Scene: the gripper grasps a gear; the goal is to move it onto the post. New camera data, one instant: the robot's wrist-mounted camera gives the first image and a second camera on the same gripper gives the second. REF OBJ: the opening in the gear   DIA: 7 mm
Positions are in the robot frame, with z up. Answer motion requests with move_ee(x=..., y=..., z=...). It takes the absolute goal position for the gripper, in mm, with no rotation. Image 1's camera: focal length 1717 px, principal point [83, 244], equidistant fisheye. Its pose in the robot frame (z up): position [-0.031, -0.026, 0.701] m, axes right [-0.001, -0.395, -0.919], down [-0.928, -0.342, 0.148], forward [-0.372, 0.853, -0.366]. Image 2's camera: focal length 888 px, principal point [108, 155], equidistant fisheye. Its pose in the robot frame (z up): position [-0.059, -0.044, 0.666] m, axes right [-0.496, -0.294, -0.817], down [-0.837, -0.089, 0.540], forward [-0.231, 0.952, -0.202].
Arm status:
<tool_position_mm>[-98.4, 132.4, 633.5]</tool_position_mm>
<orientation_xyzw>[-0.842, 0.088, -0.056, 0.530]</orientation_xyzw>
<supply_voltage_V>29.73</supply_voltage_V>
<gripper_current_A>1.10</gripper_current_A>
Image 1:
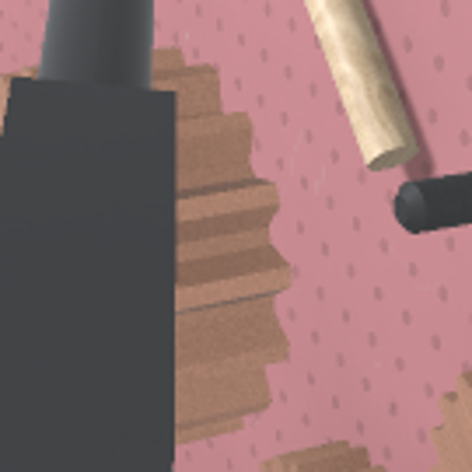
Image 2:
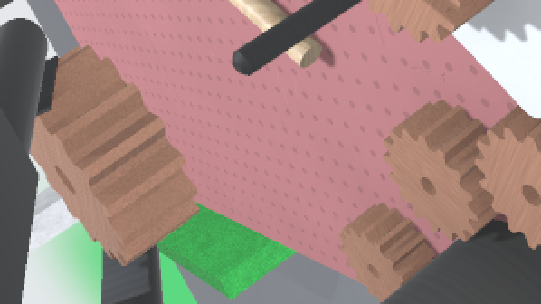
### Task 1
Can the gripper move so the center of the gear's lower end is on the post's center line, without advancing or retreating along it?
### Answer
move_ee(x=-98.5, y=131.7, z=633.5)
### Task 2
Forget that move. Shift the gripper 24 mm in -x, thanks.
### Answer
move_ee(x=-122.4, y=132.4, z=633.5)
